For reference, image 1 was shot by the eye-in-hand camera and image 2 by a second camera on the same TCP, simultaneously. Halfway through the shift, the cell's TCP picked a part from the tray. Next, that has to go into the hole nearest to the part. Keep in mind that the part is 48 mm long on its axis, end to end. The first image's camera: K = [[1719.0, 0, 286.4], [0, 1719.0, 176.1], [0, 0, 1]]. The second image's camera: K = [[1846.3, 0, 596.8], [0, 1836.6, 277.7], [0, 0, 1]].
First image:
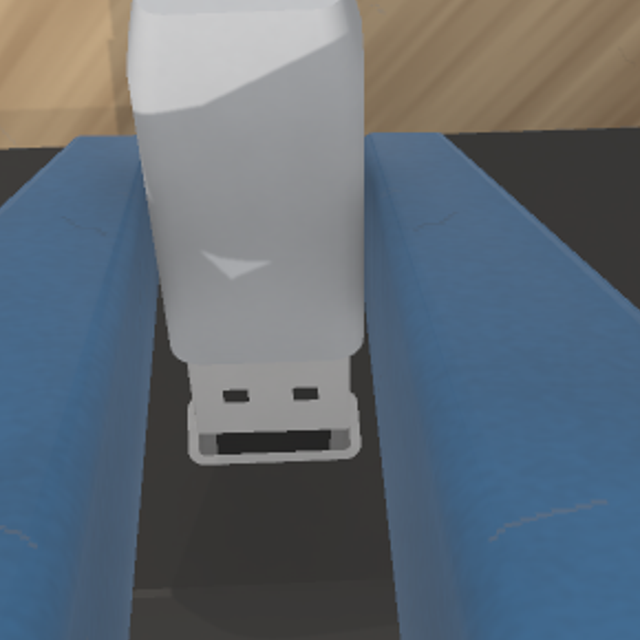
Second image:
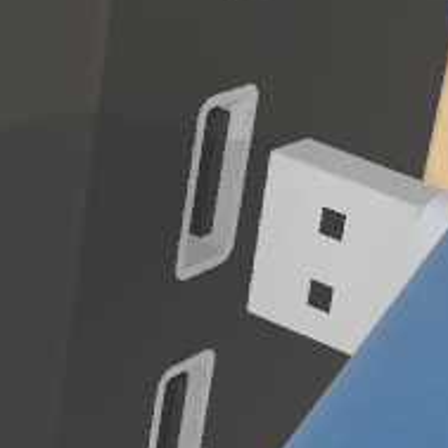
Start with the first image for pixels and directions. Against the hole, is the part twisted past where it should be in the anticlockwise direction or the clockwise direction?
clockwise
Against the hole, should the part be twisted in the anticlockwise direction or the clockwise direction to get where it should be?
anticlockwise
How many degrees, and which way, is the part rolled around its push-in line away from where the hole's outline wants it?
2° clockwise.
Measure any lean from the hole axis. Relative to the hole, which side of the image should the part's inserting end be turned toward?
Left
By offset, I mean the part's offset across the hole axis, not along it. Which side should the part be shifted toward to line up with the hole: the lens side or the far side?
the far side
